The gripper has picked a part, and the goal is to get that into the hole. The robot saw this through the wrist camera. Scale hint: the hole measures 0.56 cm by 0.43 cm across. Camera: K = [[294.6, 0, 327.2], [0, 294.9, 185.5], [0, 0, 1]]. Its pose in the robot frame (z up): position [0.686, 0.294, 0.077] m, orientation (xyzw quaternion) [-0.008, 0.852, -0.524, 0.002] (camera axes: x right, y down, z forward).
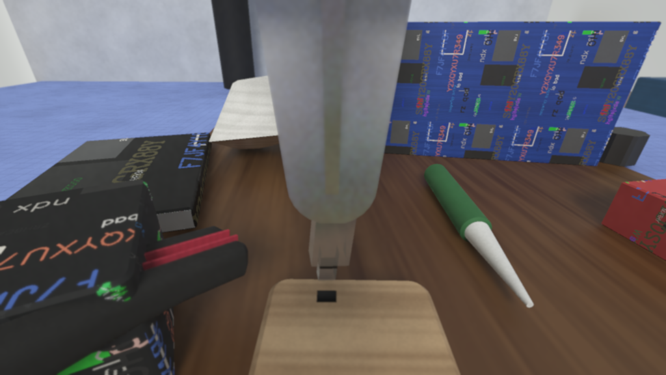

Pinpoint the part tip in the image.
(325, 276)
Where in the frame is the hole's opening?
(326, 296)
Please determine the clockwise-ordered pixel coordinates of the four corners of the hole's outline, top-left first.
(317, 290), (336, 290), (336, 302), (316, 302)
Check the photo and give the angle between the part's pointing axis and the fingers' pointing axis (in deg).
6.8
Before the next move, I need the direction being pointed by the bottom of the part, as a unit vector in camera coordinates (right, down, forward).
[-0.10, 0.91, 0.40]
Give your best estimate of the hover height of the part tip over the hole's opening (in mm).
4
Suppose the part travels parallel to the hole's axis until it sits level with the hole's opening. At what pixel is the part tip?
(325, 286)
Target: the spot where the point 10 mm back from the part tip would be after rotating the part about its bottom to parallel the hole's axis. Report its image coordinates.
(325, 248)
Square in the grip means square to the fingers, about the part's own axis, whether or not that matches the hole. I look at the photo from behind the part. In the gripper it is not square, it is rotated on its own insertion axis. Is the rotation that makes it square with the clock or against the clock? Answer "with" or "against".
with
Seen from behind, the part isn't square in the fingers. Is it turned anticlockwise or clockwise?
anticlockwise
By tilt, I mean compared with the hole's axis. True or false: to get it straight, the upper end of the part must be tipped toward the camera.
True
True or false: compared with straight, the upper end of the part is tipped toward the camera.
False
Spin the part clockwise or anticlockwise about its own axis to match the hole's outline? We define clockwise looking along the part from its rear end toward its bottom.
clockwise
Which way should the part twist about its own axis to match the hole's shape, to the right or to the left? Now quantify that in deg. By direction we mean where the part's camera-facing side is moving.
10.1° left
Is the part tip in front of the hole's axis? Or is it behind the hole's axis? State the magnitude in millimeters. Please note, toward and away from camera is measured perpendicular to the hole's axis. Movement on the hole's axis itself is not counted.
4 mm behind
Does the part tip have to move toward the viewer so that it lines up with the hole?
yes
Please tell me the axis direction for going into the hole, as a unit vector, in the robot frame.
[0.00, 0.00, -1.00]
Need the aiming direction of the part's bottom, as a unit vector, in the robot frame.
[0.10, 0.06, -0.99]
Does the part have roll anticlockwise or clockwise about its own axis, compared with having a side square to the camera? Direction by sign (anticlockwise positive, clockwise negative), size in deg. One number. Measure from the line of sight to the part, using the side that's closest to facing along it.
13.9
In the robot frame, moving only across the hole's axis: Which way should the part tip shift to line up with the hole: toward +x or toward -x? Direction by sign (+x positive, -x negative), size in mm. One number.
0
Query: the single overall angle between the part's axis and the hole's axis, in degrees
6.4
